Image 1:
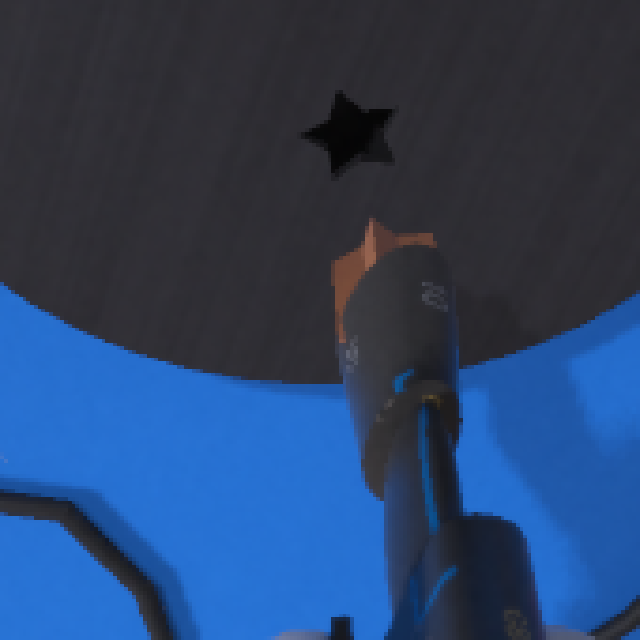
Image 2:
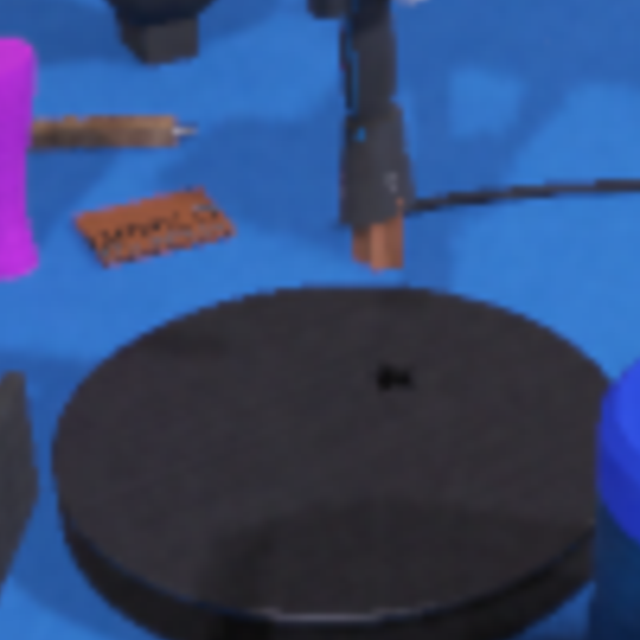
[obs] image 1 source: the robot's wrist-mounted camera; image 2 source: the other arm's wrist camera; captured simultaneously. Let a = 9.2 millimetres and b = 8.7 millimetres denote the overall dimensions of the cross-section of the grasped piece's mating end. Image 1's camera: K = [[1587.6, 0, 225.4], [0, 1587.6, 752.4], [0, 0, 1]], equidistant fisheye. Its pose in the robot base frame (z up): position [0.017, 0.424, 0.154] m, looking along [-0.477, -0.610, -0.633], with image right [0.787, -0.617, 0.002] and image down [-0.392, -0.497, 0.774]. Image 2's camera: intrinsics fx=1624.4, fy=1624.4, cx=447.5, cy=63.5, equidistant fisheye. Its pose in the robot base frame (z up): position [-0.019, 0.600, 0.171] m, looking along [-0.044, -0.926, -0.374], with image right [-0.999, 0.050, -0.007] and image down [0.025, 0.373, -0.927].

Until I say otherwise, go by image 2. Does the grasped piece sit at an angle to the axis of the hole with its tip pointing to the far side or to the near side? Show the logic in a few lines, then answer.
If it were straight, the grasped piece would be seen about 61° from end-on
It's seen about 57° from end-on
Its tail end leans 61 - 57 = 4° to the near side, so its tip points to the far side
So: Far side
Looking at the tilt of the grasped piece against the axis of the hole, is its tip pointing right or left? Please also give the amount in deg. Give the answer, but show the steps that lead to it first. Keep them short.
Tip at (381, 260)
30 mm back along its center line: (371, 105)
If it were straight, that would be at (377, 100)
The difference has a component of 5.5 px left
At about 6.11 px/mm, that's 5.5 / 6.11 = 0.9 mm
Its tail end leans asin(0.9 / 30) = 2° that way, so its tip points right
So: Right, 2°
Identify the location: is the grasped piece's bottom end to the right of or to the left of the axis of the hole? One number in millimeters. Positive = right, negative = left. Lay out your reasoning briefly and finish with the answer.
Tip at (381, 260), hole at (391, 376)
Gap along the axis ≈ 23.4 mm
Pushed straight in, it lands at (384, 374)
Its miss has a component of 7.0 px left
Scale that way ≈ 5.6 px/mm
Offset = 7.0 / 5.6 = 1.2 mm
So: -1.2
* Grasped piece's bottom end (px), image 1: (386, 260)
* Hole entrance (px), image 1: (352, 135)
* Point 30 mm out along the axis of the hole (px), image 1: (375, 303)
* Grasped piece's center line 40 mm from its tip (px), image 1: (424, 545)
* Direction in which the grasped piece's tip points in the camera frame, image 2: [0.03, 0.90, 0.44]
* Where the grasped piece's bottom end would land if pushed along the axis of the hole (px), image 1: (367, 134)
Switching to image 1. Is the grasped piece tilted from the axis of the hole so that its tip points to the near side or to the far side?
Far side
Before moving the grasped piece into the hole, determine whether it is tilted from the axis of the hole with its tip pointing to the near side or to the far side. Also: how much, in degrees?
Far side, 4°
